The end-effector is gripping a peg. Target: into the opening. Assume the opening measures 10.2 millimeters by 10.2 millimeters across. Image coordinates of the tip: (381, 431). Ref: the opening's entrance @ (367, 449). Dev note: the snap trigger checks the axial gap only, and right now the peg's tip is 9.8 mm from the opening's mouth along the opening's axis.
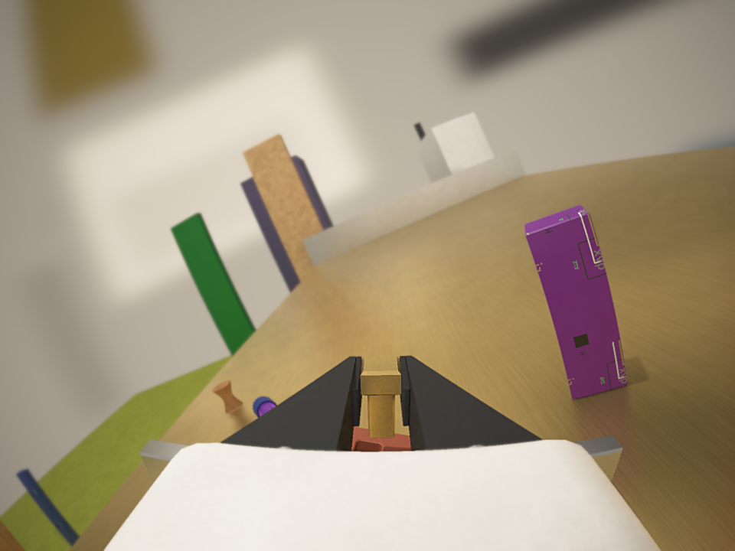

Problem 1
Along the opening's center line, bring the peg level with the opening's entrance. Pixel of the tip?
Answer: (378, 451)
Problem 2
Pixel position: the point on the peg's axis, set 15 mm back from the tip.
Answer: (381, 397)
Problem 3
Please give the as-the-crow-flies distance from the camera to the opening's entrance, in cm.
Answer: 15.0 cm
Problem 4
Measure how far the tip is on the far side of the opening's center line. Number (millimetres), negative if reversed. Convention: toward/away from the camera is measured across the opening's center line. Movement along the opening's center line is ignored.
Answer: -0.2
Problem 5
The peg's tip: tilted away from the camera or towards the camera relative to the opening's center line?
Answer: Towards
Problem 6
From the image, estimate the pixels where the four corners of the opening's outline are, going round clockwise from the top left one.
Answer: (357, 439), (382, 443), (379, 460), (352, 455)
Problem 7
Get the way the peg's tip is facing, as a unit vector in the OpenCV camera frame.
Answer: [0.03, 0.98, 0.22]
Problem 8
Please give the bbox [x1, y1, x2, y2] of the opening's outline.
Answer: [352, 439, 382, 460]
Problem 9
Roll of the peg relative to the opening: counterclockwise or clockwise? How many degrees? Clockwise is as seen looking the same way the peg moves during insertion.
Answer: 8 degrees counterclockwise
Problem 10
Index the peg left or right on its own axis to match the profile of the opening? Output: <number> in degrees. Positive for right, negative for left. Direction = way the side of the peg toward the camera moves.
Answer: -8
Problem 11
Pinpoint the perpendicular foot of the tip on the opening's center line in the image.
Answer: (370, 430)
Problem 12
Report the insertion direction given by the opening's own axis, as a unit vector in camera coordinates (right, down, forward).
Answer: [-0.09, 0.96, 0.27]
